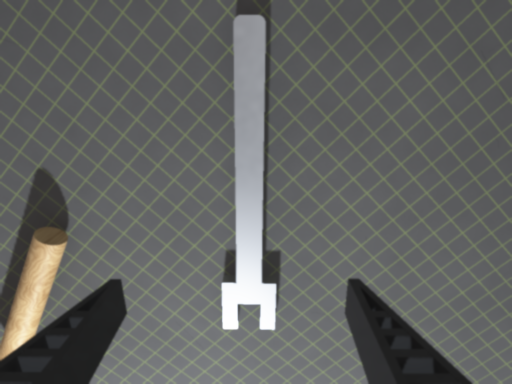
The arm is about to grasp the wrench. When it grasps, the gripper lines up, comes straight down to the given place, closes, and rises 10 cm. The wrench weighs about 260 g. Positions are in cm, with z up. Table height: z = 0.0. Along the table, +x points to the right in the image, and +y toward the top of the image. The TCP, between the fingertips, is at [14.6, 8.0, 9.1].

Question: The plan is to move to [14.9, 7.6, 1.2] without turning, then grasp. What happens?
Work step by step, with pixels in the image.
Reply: Open fingertips: [183, 217] and [316, 216]
Their height above the table: 1.2 cm
Way in: clear.
Between the pads: nothing. They close 0.3 cm short of it.
Answer: The fingers miss it, and close on air.

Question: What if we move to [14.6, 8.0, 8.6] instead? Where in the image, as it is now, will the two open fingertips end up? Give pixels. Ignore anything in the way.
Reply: [129, 287] and [342, 287]

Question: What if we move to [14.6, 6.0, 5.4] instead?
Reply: [160, 283] and [323, 283]
